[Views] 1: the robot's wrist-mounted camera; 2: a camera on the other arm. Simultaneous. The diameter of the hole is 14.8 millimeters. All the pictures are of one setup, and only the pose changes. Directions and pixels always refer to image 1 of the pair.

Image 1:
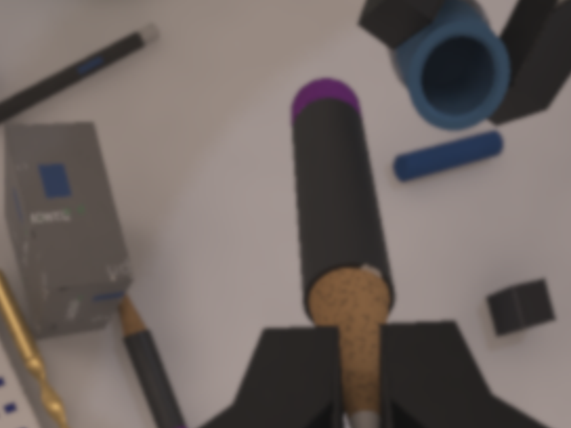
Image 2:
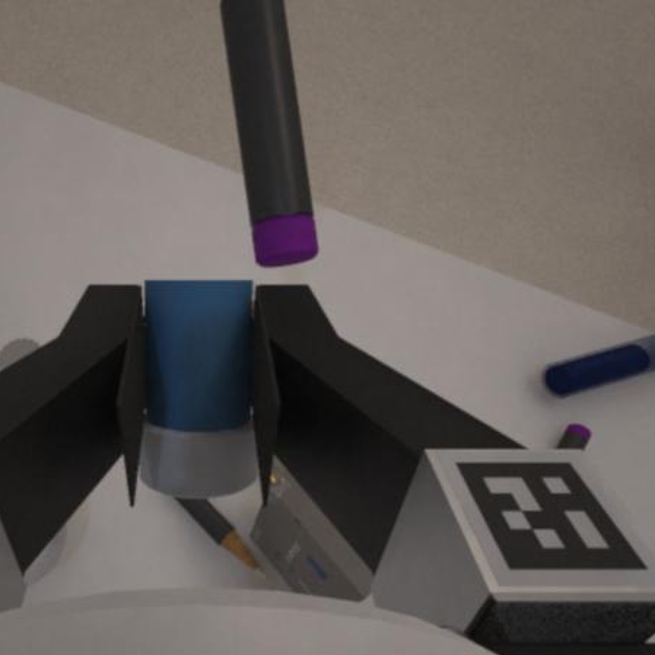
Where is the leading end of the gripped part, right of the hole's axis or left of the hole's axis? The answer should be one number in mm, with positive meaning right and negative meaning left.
-26.6
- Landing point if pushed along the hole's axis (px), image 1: [325, 105]
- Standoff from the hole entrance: 4.0 mm

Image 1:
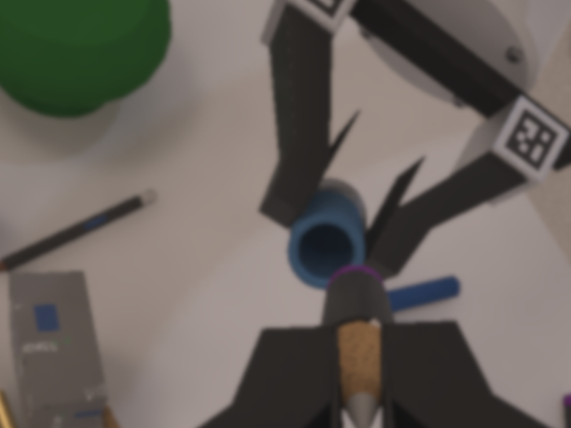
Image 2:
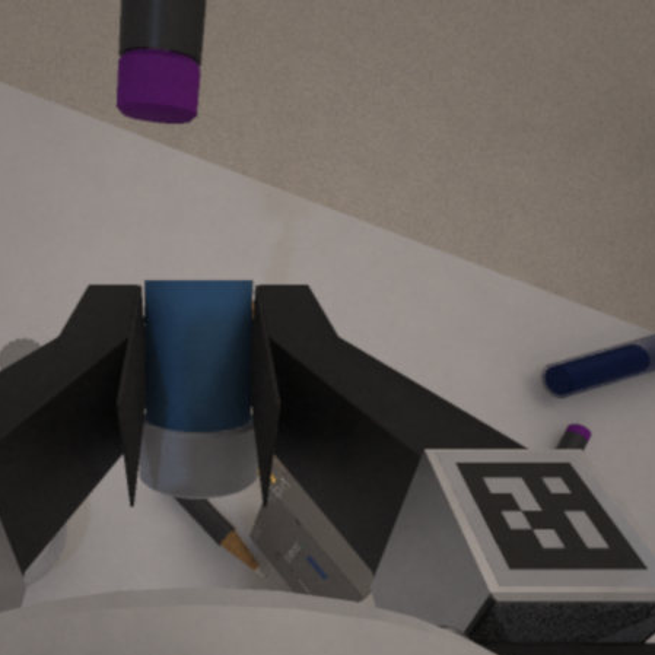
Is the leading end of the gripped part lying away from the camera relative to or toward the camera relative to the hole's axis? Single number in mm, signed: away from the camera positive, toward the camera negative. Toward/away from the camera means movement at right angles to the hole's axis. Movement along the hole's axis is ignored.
1.4
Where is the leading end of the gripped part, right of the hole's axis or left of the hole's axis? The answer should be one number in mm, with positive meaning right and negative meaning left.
7.6
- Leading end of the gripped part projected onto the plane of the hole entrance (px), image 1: [354, 259]
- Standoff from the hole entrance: 27.8 mm
